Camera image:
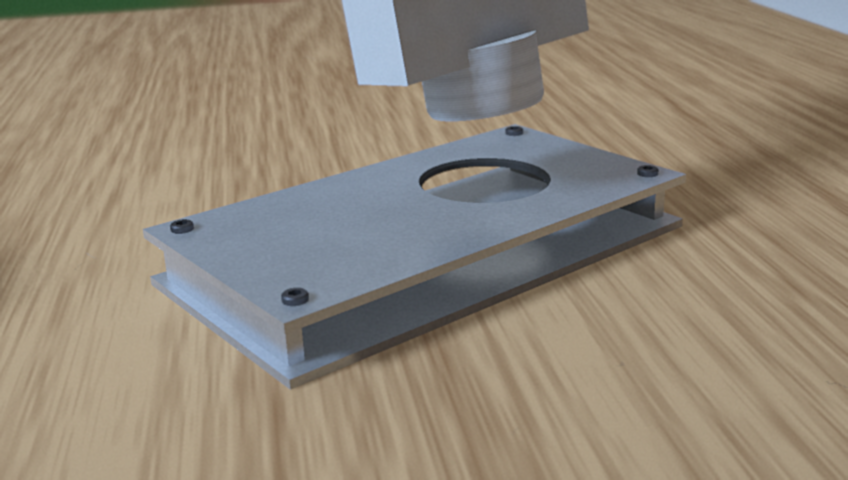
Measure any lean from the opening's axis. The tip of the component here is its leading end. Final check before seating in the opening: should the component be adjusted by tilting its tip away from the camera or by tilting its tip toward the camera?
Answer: It should be adjusted by tilting its tip 5° away from the camera.
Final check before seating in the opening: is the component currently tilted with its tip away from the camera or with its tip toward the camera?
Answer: It is tilted with its tip 5° toward the camera.
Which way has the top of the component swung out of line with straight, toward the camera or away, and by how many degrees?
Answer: Away from the camera, 5°
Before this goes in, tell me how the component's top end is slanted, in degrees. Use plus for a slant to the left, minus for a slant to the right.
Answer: +8°
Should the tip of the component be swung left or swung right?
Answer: It should be swung left.
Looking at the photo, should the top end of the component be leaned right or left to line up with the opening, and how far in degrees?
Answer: Right, 8°
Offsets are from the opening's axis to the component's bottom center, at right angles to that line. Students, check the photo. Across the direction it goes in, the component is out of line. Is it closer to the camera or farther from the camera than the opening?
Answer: Closer
